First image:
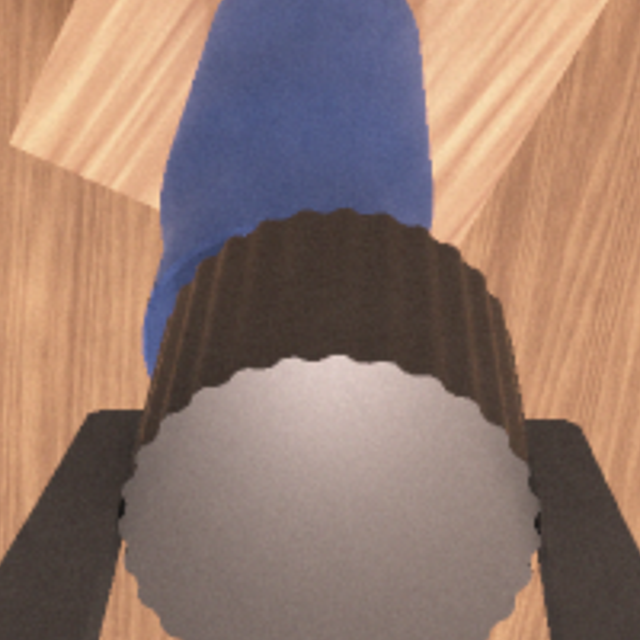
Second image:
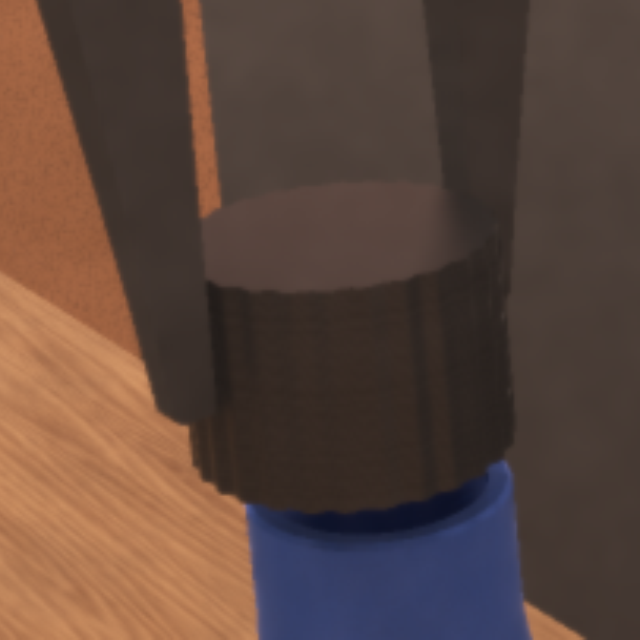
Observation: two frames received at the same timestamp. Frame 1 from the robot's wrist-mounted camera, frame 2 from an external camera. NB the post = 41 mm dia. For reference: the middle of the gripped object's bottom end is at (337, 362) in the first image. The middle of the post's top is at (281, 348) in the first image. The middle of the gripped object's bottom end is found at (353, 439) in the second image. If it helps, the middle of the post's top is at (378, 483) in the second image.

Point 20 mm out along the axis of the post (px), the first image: (271, 439)
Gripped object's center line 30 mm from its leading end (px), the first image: (330, 522)
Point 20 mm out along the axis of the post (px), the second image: (366, 359)
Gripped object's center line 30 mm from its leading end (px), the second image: (334, 245)
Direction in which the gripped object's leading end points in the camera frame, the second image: [0.10, 0.98, 0.18]
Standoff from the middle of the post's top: 11.9 mm
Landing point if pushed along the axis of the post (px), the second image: (360, 514)
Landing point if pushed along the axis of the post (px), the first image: (339, 312)
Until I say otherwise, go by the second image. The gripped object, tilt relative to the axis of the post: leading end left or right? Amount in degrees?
0 deg
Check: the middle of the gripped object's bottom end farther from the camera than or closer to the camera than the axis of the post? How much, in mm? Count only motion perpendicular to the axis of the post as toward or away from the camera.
Closer, 10.1 mm
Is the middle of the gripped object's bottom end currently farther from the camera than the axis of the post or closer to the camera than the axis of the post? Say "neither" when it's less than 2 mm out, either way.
Closer
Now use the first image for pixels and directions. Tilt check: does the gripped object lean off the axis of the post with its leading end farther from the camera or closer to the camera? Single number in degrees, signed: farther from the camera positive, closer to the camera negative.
0
